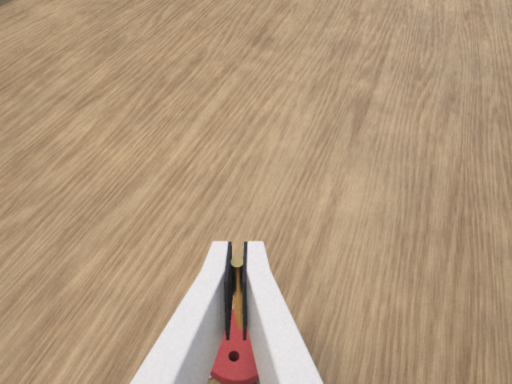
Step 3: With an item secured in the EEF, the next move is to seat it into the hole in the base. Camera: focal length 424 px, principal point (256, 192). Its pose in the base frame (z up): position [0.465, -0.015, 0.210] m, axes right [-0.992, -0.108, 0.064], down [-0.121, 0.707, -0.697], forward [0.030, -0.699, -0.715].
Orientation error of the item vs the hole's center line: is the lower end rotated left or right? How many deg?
Right, 4°
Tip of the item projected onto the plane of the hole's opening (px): (238, 351)
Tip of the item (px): (240, 324)
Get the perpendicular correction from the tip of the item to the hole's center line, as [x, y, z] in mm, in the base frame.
[1.8, 2.4, 0.0]
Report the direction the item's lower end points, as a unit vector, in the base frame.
[-0.06, -0.01, -1.00]
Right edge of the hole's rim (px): (239, 356)
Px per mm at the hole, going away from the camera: 2.1
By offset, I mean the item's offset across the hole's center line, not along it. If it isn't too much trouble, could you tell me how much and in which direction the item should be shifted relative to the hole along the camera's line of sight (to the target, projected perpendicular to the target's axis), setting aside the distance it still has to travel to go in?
2.3 mm toward the camera
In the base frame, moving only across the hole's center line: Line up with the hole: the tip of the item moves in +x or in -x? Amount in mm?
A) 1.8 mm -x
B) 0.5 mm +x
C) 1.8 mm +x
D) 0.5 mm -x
C
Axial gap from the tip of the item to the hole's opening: 27.8 mm
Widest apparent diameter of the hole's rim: 11 px
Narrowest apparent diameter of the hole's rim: 11 px
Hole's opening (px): (233, 356)
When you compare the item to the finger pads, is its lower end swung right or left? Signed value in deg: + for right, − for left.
0
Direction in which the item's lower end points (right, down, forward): [0.00, 0.70, 0.72]
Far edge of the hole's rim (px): (234, 350)
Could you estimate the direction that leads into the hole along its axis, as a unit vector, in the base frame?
[0.00, 0.00, -1.00]
